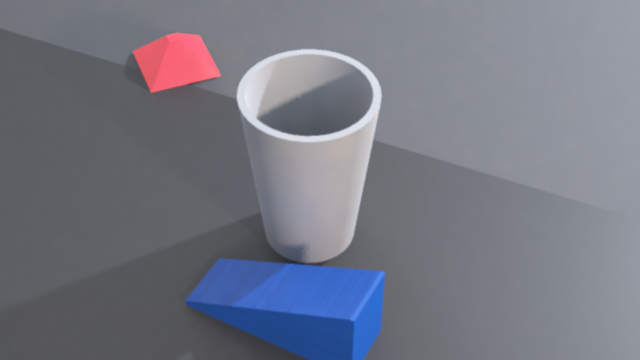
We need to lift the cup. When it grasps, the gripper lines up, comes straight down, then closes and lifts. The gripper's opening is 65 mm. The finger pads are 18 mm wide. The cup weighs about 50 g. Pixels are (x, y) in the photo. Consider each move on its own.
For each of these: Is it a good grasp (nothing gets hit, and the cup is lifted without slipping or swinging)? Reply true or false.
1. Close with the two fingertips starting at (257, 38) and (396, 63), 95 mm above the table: false
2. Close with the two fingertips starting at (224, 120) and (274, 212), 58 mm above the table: false
